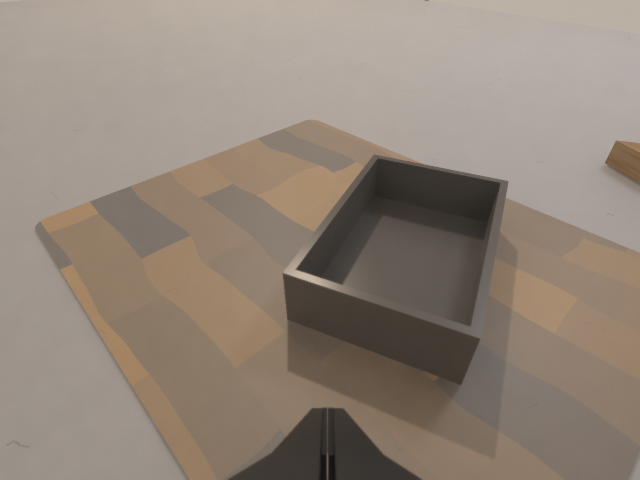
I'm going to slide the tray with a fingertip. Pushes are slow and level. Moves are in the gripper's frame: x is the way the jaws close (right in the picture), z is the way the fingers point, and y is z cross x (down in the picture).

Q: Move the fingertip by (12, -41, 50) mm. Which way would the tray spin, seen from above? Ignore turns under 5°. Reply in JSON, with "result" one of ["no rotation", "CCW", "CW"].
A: {"result": "CW"}

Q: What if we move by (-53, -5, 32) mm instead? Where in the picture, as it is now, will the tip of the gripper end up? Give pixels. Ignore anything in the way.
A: (199, 367)

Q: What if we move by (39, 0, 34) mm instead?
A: (422, 382)
